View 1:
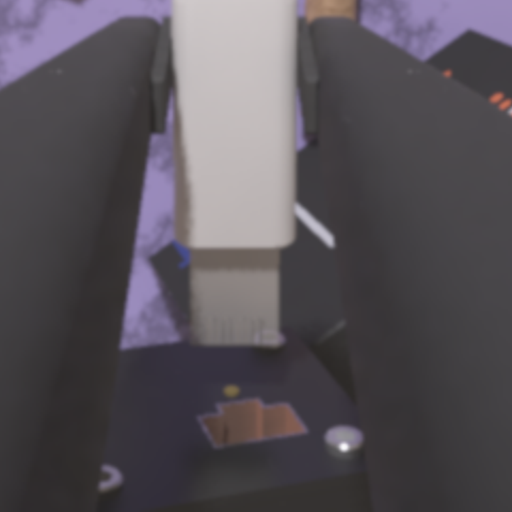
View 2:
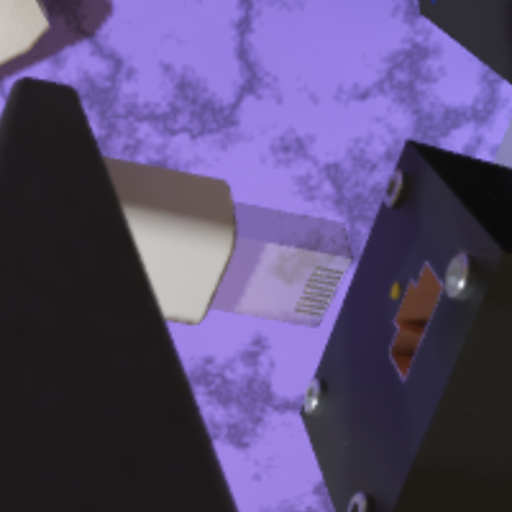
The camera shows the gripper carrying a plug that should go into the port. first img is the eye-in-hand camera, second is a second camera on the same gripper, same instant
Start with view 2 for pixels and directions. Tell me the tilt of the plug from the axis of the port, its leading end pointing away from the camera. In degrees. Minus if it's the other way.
3

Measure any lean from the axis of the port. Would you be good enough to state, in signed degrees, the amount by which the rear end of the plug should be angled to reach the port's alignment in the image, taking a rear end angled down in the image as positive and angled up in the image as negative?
-4°

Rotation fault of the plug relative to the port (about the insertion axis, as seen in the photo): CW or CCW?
CW

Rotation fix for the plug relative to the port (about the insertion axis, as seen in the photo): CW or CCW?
CCW

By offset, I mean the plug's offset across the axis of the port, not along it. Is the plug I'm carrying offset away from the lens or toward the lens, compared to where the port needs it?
It's offset away from the lens.

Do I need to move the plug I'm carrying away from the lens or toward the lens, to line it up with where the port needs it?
I need to move it toward the lens.

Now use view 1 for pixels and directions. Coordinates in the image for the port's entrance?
(252, 424)

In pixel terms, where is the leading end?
(234, 333)

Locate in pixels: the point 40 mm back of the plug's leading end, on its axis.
(234, 48)

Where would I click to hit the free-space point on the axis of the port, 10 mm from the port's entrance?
(253, 350)

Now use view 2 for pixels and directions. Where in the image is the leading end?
(331, 276)

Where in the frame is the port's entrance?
(415, 321)

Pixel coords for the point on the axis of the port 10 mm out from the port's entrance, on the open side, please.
(334, 300)

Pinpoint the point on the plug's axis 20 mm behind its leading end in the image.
(173, 246)

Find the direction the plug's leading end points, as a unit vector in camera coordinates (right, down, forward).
[0.97, 0.19, 0.17]

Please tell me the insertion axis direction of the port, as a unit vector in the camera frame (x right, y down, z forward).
[0.96, 0.25, 0.12]

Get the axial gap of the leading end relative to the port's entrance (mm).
8.7 mm

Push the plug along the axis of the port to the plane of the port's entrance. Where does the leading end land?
(398, 293)

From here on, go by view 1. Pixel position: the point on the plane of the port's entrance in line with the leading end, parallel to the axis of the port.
(233, 395)
